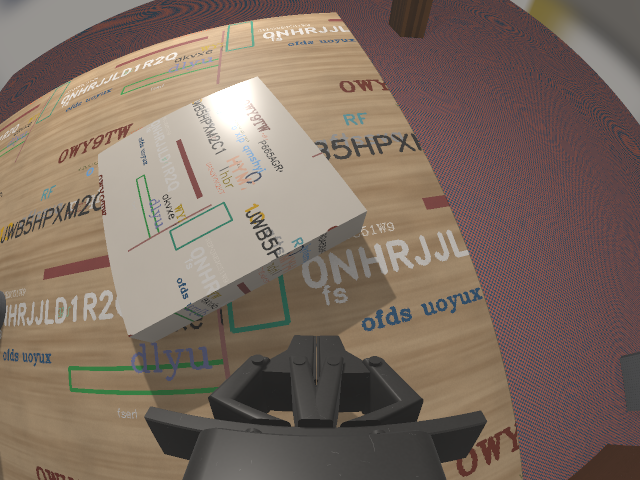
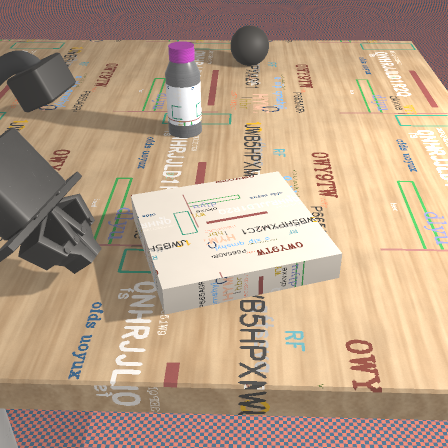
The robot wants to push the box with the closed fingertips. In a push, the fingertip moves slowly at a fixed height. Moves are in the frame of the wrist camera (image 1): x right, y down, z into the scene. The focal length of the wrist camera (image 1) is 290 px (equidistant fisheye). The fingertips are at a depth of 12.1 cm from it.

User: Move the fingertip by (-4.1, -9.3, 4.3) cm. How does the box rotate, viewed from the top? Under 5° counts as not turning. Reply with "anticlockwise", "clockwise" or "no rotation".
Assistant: anticlockwise

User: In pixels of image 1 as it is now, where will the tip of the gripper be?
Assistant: (247, 167)
